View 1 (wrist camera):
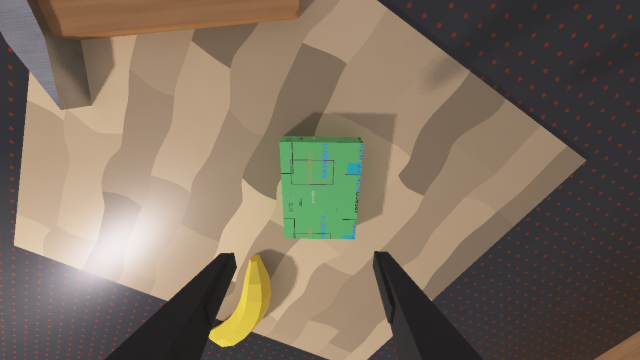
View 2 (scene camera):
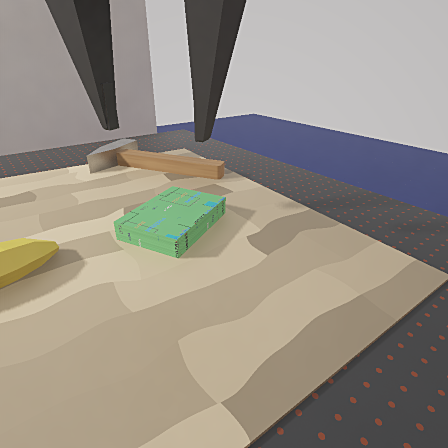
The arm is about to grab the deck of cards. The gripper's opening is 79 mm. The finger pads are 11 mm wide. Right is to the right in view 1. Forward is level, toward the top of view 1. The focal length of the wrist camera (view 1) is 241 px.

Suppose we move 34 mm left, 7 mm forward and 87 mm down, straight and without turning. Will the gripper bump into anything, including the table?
Yes.
